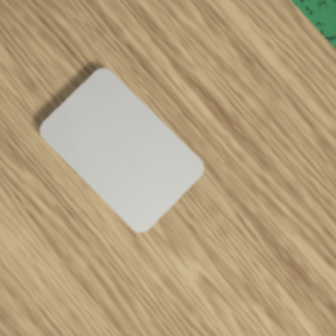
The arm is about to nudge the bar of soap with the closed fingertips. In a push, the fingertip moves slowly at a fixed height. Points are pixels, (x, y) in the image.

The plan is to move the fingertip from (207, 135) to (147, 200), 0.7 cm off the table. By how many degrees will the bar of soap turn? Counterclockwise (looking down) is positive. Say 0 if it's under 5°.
-42
